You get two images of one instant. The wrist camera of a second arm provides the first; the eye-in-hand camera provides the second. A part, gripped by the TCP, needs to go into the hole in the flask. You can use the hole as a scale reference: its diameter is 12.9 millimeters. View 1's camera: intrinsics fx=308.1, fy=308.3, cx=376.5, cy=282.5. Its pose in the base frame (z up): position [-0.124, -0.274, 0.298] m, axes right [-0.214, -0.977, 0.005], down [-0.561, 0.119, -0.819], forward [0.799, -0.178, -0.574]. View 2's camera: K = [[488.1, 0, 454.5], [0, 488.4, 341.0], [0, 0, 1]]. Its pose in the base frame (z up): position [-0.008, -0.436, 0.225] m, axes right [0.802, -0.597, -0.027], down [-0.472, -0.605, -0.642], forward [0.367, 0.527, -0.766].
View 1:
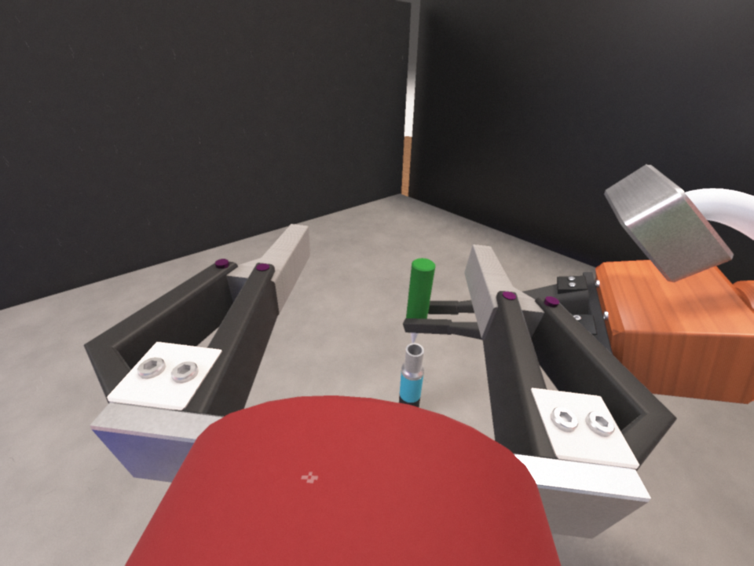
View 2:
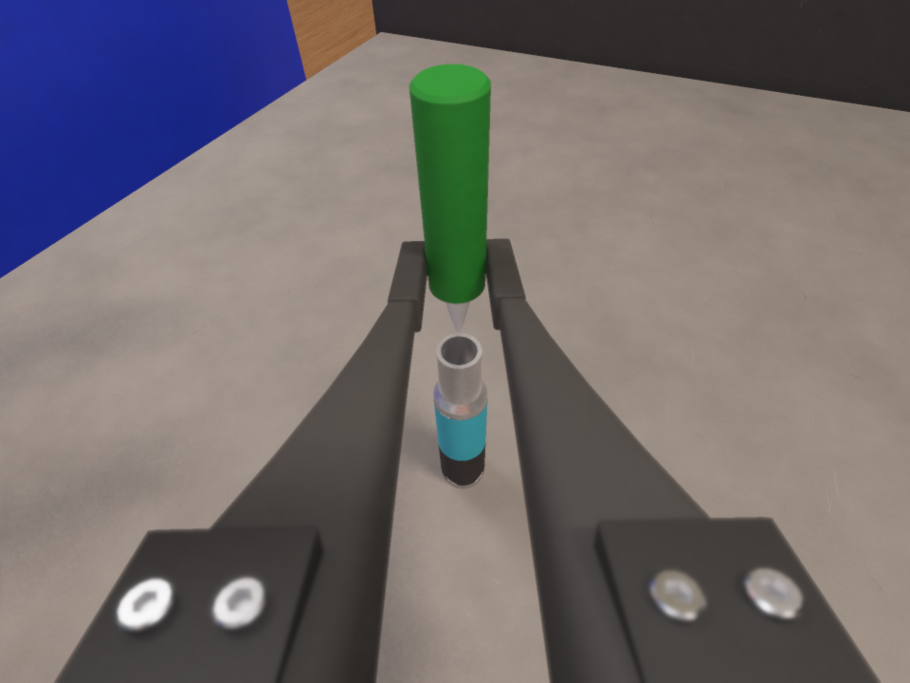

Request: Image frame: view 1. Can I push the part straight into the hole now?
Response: Not yet. Move the part 2.1 mm right. Then slide it straight in.
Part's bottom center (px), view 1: [413, 342]
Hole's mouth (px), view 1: [414, 349]
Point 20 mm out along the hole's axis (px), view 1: [416, 333]
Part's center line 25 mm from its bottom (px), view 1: [416, 321]
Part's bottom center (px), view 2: [458, 329]
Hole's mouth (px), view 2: [459, 350]
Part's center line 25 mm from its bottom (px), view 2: [456, 275]
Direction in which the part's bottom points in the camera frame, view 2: [0.03, 0.62, 0.78]
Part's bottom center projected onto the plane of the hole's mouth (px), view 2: [459, 345]
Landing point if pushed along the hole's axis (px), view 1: [412, 348]
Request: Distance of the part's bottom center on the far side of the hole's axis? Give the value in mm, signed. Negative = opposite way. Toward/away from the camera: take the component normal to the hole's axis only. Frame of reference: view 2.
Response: 2.2
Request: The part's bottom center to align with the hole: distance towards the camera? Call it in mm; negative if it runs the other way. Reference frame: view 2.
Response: 2.2
